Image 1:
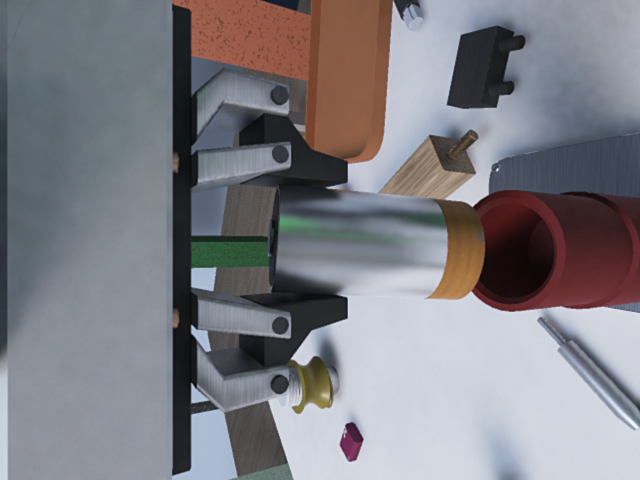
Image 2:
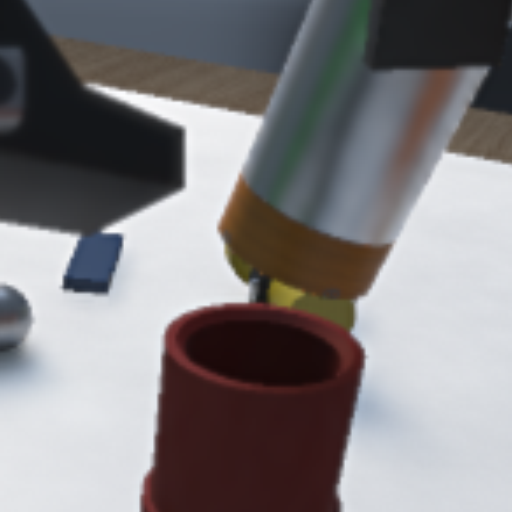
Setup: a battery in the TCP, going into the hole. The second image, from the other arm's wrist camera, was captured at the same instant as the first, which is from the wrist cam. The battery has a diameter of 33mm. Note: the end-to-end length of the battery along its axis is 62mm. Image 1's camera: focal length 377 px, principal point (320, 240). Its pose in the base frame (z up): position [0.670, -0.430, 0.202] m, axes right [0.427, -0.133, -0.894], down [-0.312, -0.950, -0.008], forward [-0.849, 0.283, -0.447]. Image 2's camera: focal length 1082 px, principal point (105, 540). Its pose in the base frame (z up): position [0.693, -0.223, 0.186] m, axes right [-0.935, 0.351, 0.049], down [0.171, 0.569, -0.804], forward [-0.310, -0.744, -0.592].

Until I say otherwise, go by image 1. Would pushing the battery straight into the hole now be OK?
Not yet. Tilt the battery's tail end 4 degrees toward the bottom of the picture and 16 degrees toward the viewer, pivoting on its tip. Move the battery 3.3 mm toward the viewer. Then guide it straight in.
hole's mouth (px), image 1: (503, 250)
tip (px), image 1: (455, 250)
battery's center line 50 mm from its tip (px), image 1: (308, 240)
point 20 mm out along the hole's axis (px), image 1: (462, 250)
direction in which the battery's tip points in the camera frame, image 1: [0.98, 0.07, 0.19]
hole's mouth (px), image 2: (264, 344)
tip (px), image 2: (293, 257)
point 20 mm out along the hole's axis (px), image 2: (277, 253)
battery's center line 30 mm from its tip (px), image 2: (362, 112)
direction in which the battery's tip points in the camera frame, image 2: [-0.32, 0.73, 0.60]
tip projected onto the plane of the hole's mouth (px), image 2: (279, 345)
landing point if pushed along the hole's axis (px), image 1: (495, 250)
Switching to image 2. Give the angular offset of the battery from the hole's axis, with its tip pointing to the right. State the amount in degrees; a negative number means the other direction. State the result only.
-16
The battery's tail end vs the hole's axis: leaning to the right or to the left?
right
